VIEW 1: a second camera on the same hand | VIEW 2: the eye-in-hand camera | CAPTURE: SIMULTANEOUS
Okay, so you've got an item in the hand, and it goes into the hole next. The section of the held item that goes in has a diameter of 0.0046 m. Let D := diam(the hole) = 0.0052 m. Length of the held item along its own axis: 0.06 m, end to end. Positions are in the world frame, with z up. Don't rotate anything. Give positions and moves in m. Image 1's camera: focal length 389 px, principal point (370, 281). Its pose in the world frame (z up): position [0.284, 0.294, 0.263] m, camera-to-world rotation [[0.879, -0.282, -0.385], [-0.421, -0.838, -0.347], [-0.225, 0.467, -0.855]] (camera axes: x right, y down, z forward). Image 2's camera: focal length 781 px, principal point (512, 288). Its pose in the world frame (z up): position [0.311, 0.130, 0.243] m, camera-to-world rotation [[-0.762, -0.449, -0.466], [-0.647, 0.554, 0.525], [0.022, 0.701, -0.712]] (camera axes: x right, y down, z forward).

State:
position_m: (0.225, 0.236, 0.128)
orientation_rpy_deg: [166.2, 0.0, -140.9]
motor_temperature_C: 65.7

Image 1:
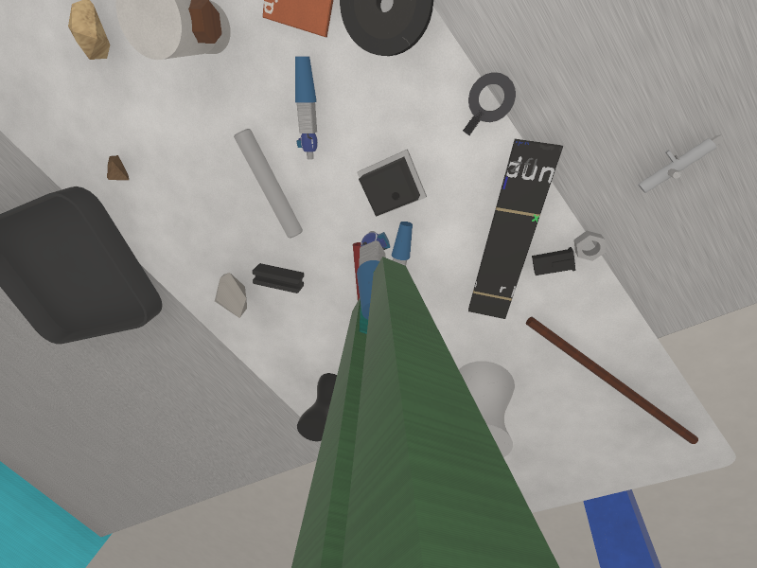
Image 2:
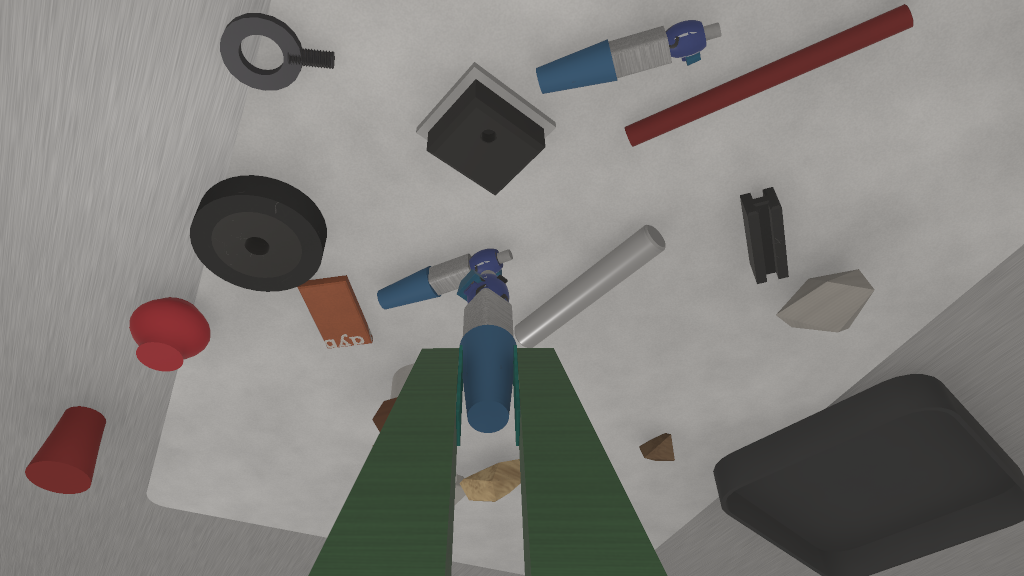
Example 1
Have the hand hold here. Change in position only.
(0.000, 0.000, 0.000)
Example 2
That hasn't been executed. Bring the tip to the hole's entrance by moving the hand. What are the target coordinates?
(0.225, 0.236, 0.059)
